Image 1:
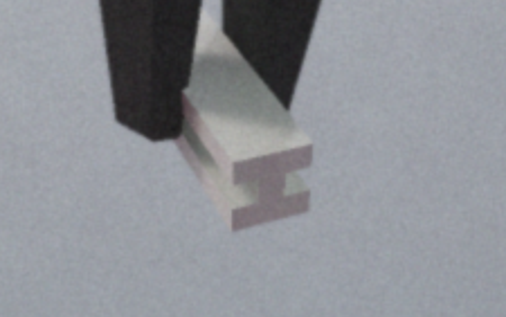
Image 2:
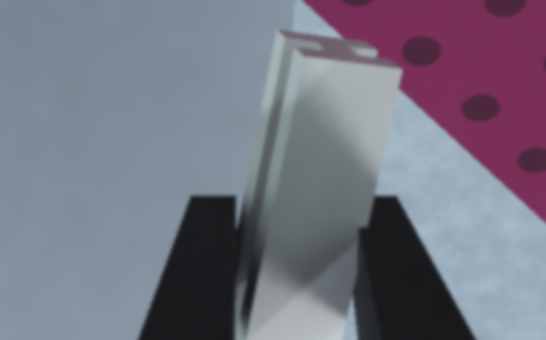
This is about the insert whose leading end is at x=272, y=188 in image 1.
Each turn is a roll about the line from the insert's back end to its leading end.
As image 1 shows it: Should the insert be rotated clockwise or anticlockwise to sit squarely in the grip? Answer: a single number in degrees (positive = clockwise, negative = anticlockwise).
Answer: 13

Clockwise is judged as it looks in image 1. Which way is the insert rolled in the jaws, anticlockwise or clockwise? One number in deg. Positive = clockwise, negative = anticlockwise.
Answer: -13

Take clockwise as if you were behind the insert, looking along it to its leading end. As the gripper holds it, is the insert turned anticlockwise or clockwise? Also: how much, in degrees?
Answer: clockwise, 13°

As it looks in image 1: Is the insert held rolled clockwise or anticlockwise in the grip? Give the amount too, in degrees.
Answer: anticlockwise, 13°
